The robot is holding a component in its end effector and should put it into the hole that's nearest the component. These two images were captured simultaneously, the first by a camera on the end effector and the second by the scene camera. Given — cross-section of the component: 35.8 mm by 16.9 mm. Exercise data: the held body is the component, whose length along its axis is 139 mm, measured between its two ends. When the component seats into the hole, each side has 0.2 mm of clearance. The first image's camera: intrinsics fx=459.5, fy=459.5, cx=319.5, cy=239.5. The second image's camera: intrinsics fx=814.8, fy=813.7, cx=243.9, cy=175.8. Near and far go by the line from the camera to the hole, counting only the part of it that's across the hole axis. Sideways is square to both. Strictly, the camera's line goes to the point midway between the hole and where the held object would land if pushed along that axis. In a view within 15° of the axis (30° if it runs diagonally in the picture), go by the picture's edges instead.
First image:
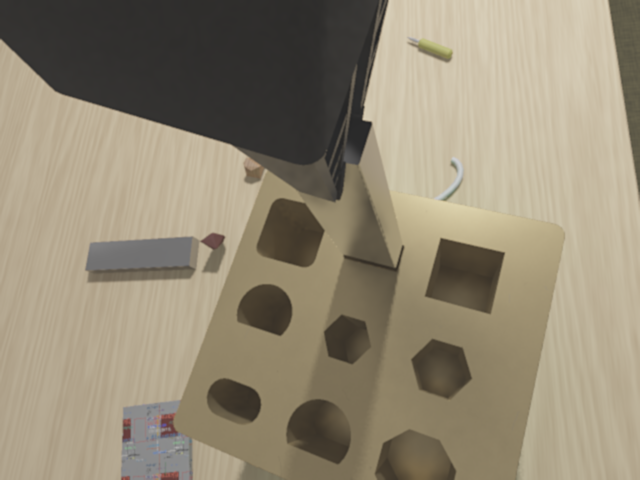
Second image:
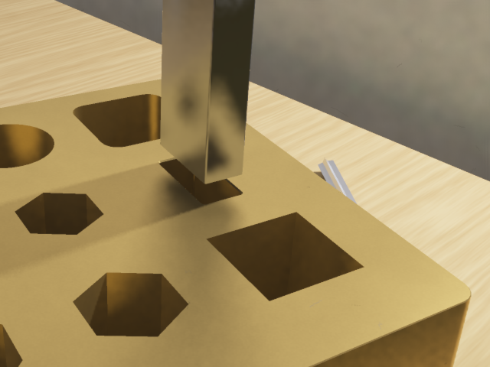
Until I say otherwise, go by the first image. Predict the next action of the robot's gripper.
It's lined up and straight, so slide it straight in.
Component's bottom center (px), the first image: (371, 248)
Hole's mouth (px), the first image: (373, 251)
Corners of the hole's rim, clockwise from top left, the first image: (350, 233), (404, 245), (396, 271), (343, 257)
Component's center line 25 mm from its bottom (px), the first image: (365, 235)
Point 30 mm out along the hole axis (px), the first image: (366, 237)
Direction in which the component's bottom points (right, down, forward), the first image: [0.24, 0.30, 0.92]
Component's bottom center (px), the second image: (200, 158)
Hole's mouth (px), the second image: (199, 177)
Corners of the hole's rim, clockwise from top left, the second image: (158, 161), (195, 153), (242, 193), (203, 204)
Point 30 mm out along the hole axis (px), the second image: (202, 108)
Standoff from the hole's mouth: 8.4 mm
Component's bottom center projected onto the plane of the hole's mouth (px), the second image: (199, 177)
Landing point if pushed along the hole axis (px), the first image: (373, 251)
